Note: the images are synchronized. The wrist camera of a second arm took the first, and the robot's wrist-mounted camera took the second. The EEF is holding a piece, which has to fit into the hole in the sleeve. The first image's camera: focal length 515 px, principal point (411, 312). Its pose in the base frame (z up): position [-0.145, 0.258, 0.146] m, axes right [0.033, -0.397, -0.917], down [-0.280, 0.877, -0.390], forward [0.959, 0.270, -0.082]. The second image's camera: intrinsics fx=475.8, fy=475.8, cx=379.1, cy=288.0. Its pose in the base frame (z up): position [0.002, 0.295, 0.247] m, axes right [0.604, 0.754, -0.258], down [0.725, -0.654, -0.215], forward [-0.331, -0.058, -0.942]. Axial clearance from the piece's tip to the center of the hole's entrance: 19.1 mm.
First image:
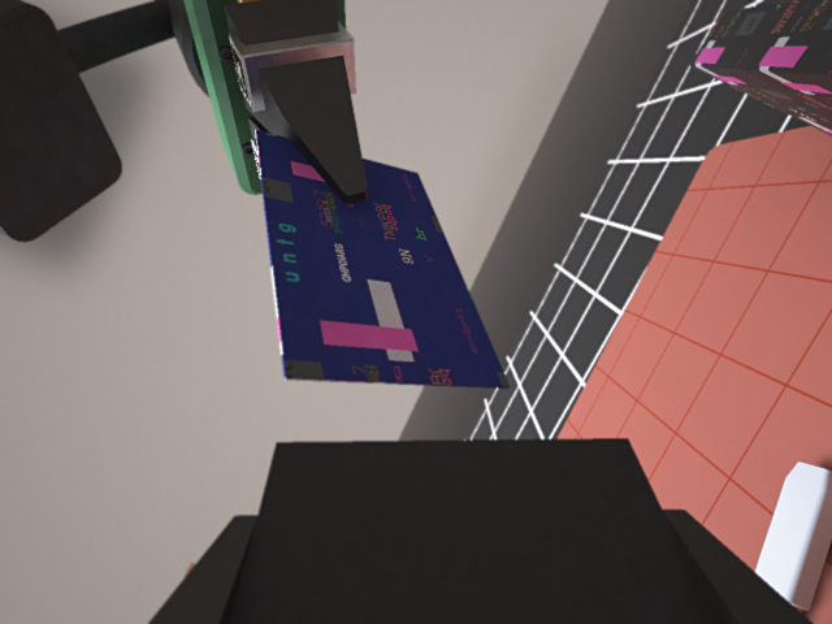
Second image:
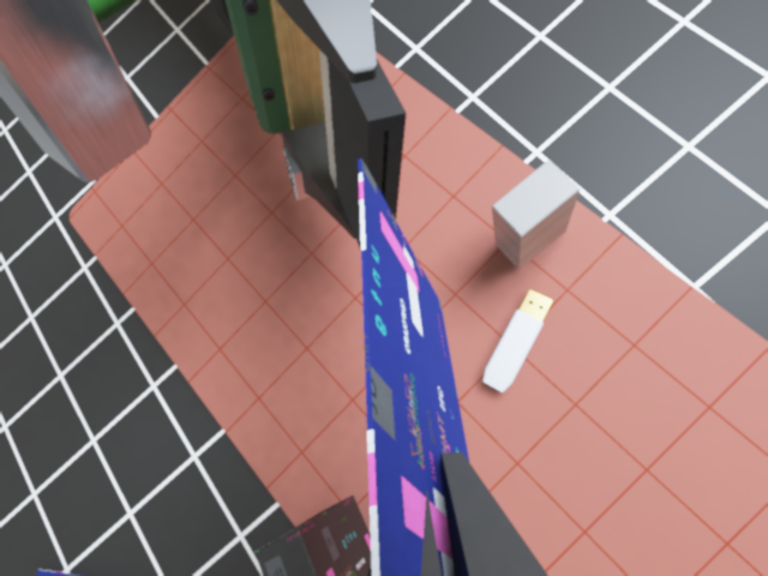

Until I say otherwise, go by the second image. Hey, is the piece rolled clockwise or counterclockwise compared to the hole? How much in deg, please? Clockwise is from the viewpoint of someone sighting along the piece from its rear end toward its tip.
23° counterclockwise
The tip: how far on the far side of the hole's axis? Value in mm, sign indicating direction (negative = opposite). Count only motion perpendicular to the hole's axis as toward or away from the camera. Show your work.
The second image: tip at (405, 240), hole at (382, 203)
The first image: tip at (410, 384), hole at (452, 457)
Let g be the gap along the axis, d the offset away from the second image's camera, and s the offset to the right in the second image
s ≈ 1.5 mm
In the second image it looks 11.1 mm out along the axis: 0.8 g + 0.59 d = 11.1
In the first image it looks -7.1 mm across the axis (right is positive): 0.91 d - 0.42 s = -7.1
Solving: g = 19.1 mm, d = -7.1 mm
Answer: -7.1
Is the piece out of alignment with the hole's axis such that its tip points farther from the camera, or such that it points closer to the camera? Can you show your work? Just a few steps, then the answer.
If it were straight, the piece would be seen about 59° from end-on
It's seen about 42° from end-on
Its rear end leans 59 - 42 = 17° closer to the camera, so its tip points farther from the camera
Answer: farther
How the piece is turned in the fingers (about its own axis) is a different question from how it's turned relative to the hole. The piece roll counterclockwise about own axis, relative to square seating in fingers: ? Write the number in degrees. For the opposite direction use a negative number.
23
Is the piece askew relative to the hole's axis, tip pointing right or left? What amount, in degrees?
11° right
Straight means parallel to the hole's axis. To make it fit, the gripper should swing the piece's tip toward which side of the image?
Left
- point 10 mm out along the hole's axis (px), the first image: (447, 417)
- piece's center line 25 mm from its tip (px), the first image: (385, 297)
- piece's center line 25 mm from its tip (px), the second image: (415, 314)
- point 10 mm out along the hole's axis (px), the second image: (394, 230)
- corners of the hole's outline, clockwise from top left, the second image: (384, 134), (388, 133), (381, 253), (378, 254)
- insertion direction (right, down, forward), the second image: [-0.33, -0.82, 0.46]
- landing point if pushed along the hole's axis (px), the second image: (381, 187)
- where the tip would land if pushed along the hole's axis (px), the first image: (412, 455)
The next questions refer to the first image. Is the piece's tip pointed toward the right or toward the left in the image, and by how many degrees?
Toward the right, 12°
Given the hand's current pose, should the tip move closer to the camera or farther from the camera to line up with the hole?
farther
